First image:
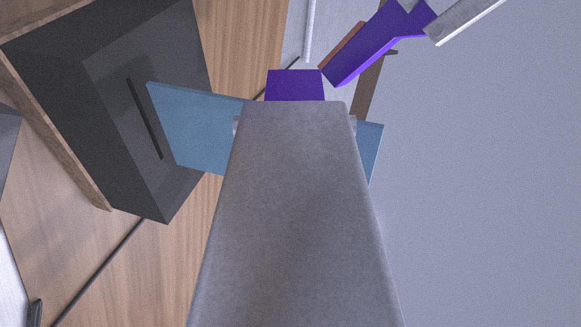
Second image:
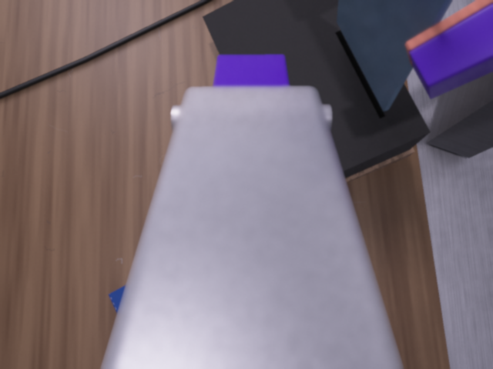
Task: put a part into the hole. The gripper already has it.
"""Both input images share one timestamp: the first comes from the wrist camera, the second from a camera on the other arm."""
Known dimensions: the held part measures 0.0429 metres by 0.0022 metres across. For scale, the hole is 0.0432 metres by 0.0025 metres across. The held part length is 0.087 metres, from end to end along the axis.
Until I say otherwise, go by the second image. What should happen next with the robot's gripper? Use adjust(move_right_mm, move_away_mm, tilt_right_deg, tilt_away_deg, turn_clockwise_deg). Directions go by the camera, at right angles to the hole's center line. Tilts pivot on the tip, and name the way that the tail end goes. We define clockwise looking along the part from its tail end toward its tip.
adjust(0.0, -0.1, 0, 0, 0)
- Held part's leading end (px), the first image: (164, 127)
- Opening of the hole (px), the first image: (147, 123)
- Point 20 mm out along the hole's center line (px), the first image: (187, 132)
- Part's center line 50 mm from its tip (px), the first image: (275, 152)
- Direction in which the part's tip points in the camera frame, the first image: [-0.95, -0.22, 0.23]
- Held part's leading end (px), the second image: (362, 64)
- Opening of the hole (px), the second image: (359, 73)
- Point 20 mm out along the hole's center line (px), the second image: (365, 52)
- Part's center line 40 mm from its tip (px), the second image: (376, 10)
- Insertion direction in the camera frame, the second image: [0.18, 0.11, 0.98]
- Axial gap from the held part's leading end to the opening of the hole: 8.6 mm
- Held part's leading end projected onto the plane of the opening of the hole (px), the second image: (359, 73)
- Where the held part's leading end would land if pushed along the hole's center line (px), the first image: (147, 123)

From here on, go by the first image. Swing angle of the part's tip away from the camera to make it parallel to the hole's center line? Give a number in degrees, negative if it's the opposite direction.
0
